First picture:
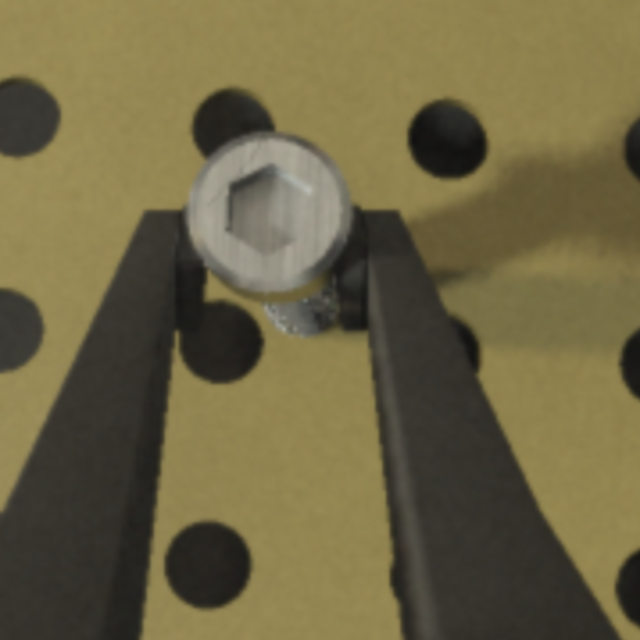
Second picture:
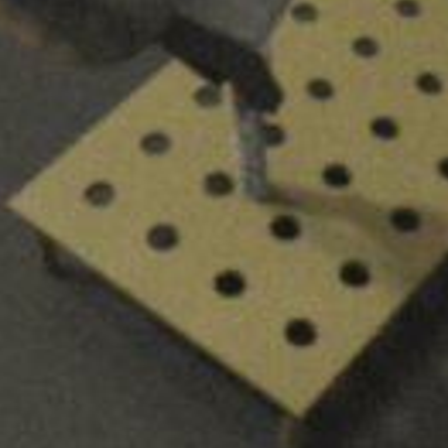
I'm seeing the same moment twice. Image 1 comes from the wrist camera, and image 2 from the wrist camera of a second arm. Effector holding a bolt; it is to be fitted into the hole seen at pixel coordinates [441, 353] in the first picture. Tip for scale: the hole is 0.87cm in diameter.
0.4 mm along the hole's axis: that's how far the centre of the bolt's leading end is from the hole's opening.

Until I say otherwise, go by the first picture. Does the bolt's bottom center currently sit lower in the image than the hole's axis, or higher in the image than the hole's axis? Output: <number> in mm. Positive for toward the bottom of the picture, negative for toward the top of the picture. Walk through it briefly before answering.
Bottom at (302, 300), hole at (441, 353)
Gap along the axis ≈ 0.4 mm
Pushed straight in, it lands at (302, 300)
Its miss has a component of 52.6 px toward the top of the picture
Scale that way ≈ 9.75 px/mm
Offset = 52.6 / 9.75 = 5.4 mm
Final answer: -5.4
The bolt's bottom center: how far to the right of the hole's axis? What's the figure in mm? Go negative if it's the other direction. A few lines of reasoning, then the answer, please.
Bottom at (302, 300), hole at (441, 353)
Gap along the axis ≈ 0.4 mm
Pushed straight in, it lands at (302, 300)
Its miss has a component of 138.1 px to the left
Scale that way ≈ 9.84 px/mm
Offset = 138.1 / 9.84 = 14.0 mm
Final answer: -14.0
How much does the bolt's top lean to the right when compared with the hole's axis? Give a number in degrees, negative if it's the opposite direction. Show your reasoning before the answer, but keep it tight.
Bottom at (302, 300)
50 mm back along its center line: (270, 214)
If it were straight, that would be at (313, 214)
The difference has a component of 43.1 px to the left
At about 13.18 px/mm, that's 43.1 / 13.18 = 3.3 mm
Its top leans asin(3.3 / 50) = 4° that way, so its bottom points to the right
Final answer: -4
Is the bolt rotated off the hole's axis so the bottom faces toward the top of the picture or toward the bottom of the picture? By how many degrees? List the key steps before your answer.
Bottom at (302, 300)
50 mm back along its center line: (270, 214)
If it were straight, that would be at (313, 214)
The difference has a component of 0.5 px toward the top of the picture
At about 12.91 px/mm, that's 0.5 / 12.91 = 0.0 mm
Its top leans asin(0.0 / 50) = 0° that way
Final answer: 0°
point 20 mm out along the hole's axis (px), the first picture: (460, 330)
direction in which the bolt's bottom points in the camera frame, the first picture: [0.07, 0.19, 0.98]
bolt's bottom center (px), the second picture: (253, 188)
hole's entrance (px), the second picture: (285, 227)
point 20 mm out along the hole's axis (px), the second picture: (288, 179)
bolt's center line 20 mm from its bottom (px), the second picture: (250, 136)
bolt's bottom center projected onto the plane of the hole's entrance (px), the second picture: (253, 188)
